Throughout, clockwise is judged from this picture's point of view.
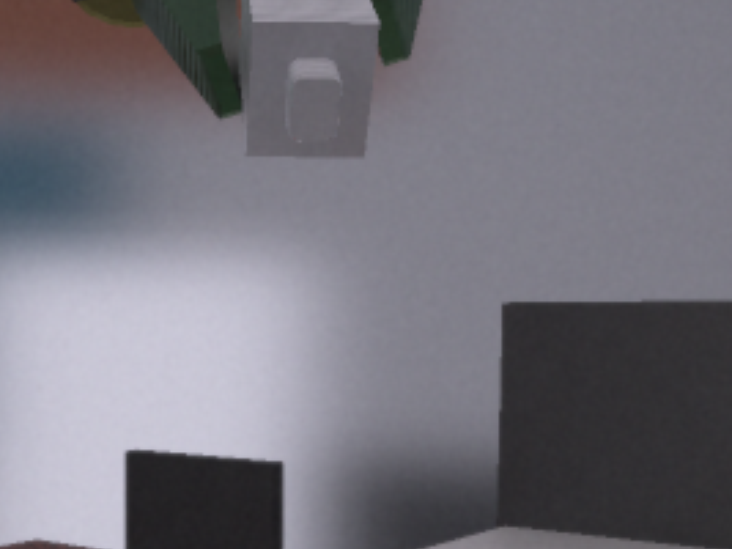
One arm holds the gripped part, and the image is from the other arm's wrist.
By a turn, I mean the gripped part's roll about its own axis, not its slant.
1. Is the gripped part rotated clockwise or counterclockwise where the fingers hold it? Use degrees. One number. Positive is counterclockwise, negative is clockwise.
-20
